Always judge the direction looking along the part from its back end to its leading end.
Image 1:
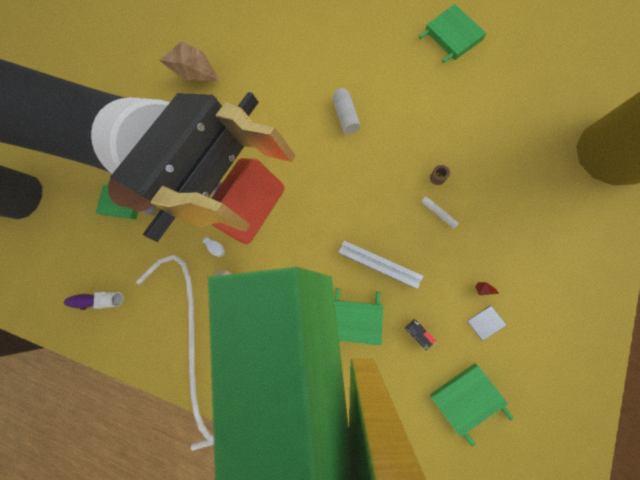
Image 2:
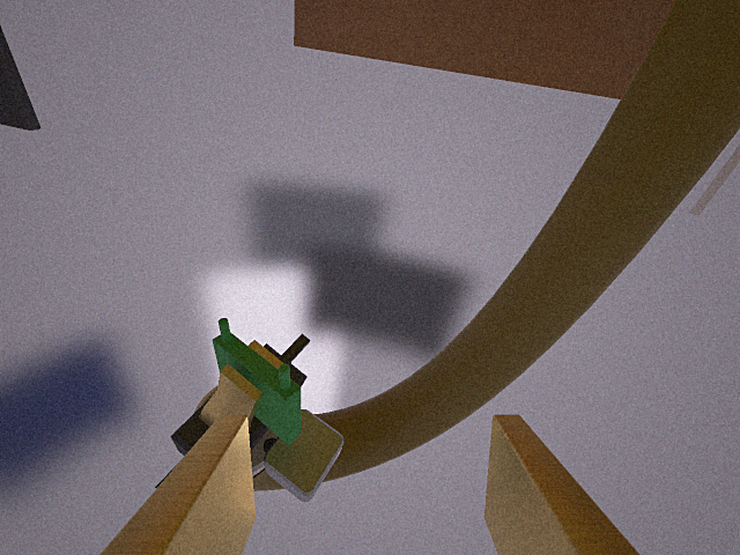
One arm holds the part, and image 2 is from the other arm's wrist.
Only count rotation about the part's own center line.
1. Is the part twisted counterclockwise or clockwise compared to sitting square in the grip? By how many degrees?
counterclockwise, 6.0°
